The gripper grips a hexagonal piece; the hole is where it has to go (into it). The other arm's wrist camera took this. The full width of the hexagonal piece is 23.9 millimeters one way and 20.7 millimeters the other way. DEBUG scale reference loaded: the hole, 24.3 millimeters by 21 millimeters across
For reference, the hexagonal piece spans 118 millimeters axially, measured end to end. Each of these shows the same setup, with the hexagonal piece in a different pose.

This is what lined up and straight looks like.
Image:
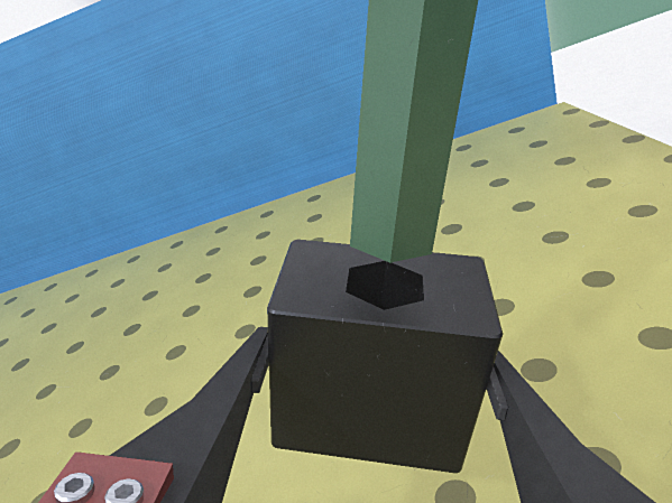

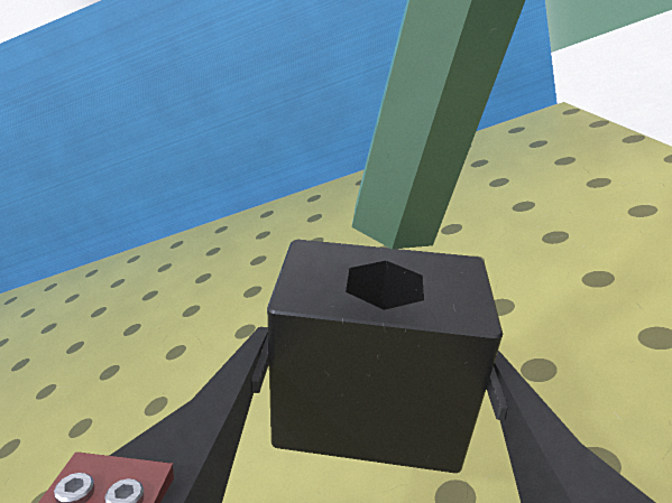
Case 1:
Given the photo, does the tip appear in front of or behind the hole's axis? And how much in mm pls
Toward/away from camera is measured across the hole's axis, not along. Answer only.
In front, 0.1 mm
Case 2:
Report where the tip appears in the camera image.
(392,224)
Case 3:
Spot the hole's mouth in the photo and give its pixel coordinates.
(385,283)
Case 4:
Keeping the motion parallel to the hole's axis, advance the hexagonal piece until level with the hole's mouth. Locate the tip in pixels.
(385,283)
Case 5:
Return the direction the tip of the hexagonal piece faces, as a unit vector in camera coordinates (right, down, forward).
[-0.17, 0.80, 0.58]

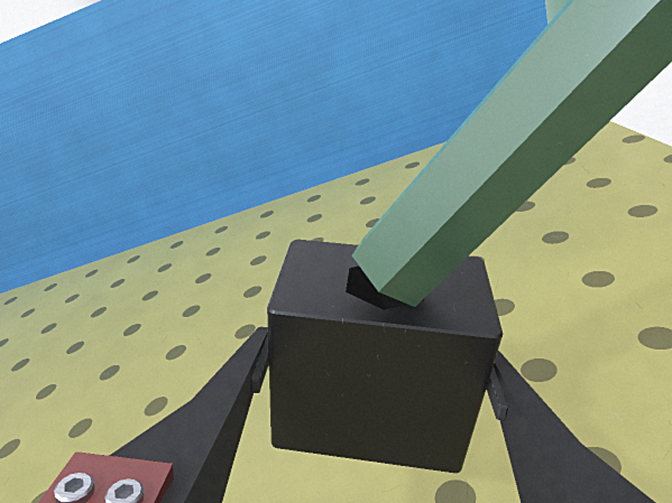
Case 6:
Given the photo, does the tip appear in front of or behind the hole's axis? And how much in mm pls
In front, 4.7 mm
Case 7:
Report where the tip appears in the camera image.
(387,271)
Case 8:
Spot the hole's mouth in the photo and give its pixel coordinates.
(385,283)
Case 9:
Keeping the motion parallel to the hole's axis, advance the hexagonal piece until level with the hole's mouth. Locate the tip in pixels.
(385,293)
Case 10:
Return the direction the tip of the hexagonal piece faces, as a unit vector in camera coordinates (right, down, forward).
[-0.55, 0.66, 0.51]

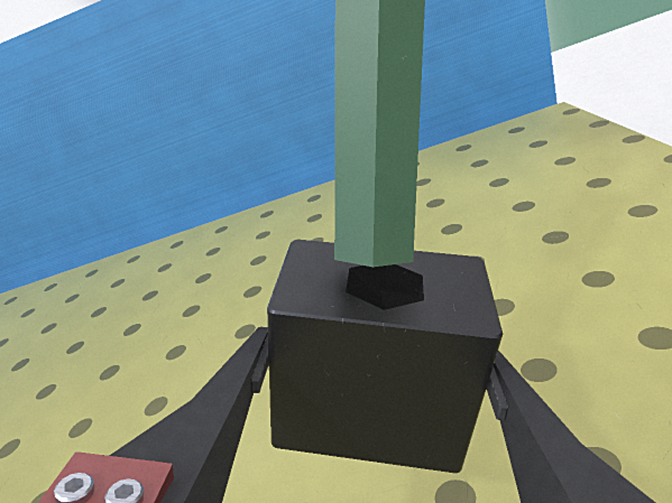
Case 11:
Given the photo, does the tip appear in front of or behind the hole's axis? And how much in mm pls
Behind, 2.6 mm
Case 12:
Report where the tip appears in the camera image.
(374,255)
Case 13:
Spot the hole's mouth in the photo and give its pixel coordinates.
(385,283)
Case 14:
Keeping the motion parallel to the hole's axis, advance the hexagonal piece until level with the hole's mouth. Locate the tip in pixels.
(371,276)
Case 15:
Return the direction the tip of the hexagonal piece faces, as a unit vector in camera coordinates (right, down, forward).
[0.01, 0.96, 0.27]

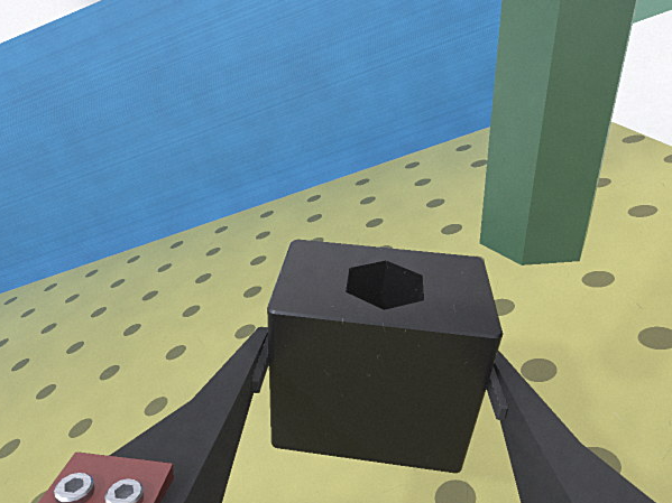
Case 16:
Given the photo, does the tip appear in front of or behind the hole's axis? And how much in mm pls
In front, 5.4 mm
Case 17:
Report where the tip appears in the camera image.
(532,239)
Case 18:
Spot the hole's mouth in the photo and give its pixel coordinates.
(385,283)
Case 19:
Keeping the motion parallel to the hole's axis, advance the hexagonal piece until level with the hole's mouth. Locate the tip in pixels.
(507,321)
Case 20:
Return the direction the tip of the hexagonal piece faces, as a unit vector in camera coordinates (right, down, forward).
[0.09, 0.85, 0.52]

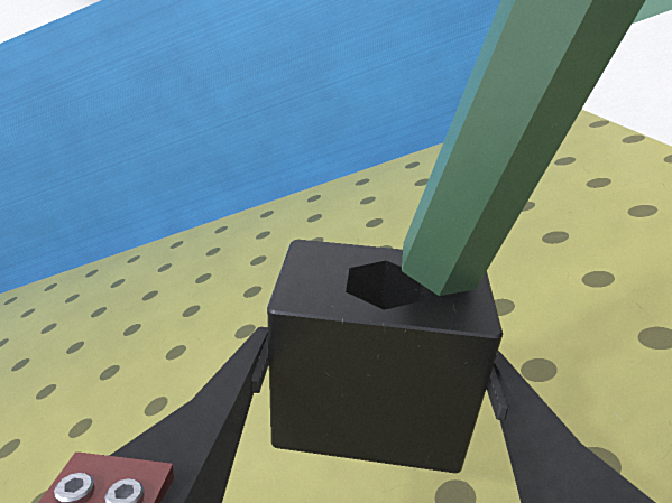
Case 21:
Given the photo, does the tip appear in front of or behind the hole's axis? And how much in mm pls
Behind, 6.4 mm
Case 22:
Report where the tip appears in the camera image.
(438,265)
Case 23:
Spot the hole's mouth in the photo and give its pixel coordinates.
(385,283)
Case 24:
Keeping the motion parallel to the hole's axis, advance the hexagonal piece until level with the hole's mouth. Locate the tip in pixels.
(435,278)
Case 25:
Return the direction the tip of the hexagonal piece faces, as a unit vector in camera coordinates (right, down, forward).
[-0.17, 0.70, 0.69]

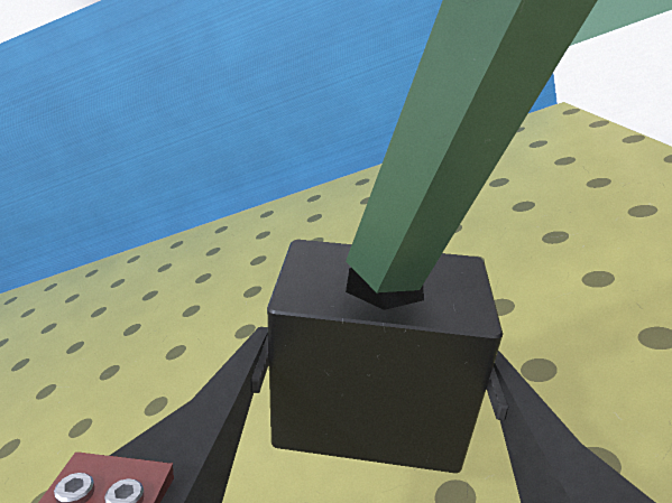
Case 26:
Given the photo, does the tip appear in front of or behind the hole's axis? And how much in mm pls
In front, 0.1 mm
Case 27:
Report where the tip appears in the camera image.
(387,259)
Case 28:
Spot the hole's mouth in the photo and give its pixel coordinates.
(385,283)
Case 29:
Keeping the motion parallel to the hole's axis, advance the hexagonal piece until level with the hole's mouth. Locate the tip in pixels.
(384,283)
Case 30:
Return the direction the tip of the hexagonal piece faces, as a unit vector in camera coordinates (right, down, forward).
[-0.17, 0.59, 0.79]
